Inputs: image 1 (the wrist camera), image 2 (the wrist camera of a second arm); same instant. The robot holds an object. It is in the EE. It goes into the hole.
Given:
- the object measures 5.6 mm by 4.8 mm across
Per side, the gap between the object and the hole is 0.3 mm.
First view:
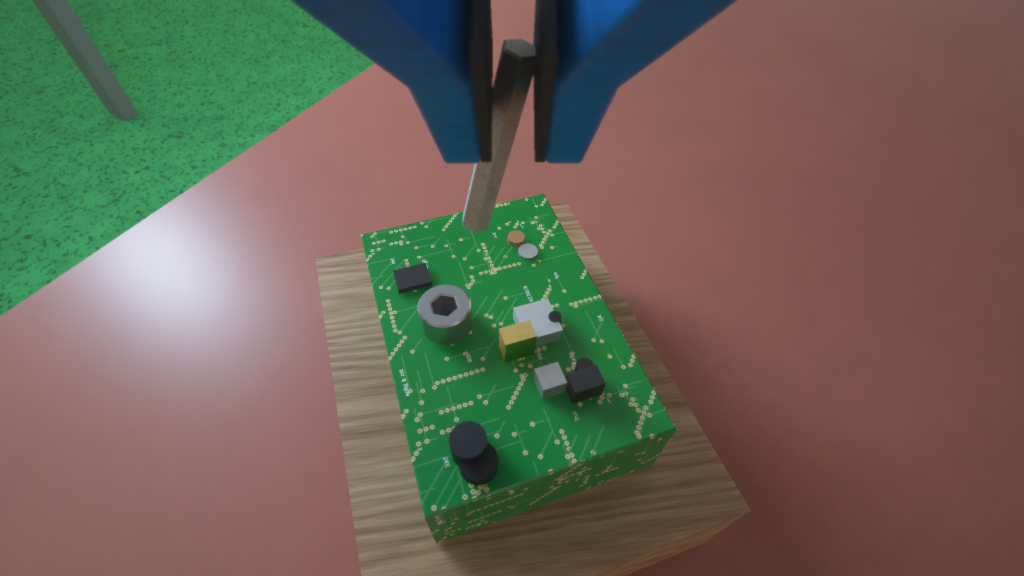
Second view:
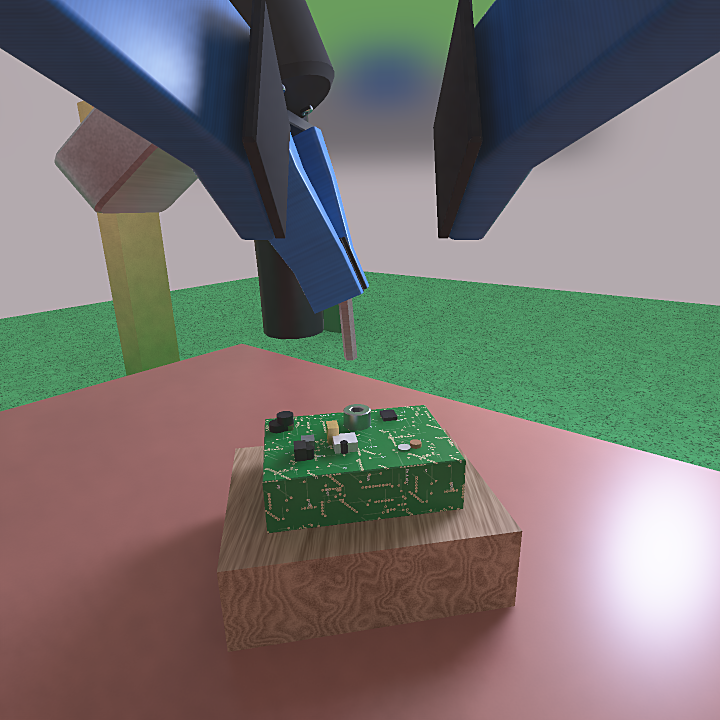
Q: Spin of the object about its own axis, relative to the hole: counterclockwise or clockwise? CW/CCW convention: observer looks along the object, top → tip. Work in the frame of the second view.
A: Clockwise

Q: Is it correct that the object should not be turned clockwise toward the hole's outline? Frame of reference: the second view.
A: Yes

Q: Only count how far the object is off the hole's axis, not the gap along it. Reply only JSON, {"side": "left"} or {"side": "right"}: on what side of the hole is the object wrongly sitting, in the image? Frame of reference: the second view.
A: {"side": "left"}

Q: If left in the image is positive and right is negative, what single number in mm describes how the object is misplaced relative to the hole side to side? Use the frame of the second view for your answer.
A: +2.0 mm

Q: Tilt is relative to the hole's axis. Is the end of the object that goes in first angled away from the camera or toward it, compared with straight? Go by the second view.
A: away

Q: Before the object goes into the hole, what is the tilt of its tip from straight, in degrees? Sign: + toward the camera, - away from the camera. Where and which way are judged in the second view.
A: -12°

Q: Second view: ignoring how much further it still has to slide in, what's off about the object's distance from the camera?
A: it's too close

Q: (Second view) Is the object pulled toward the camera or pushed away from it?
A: pulled
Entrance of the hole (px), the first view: (444, 304)
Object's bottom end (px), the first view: (474, 223)
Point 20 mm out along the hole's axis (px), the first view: (435, 245)
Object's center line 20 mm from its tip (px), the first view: (497, 137)
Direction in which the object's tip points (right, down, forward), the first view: [-0.24, 0.58, 0.78]
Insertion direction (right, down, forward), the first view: [-0.02, 0.61, 0.79]
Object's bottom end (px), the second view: (350, 358)
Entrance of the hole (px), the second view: (356, 409)
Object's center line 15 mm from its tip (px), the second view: (347, 326)
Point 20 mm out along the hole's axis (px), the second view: (355, 367)
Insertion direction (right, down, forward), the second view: [0.02, 0.95, 0.31]
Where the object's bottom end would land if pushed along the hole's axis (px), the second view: (352, 416)
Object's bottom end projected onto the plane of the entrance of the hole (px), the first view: (479, 306)
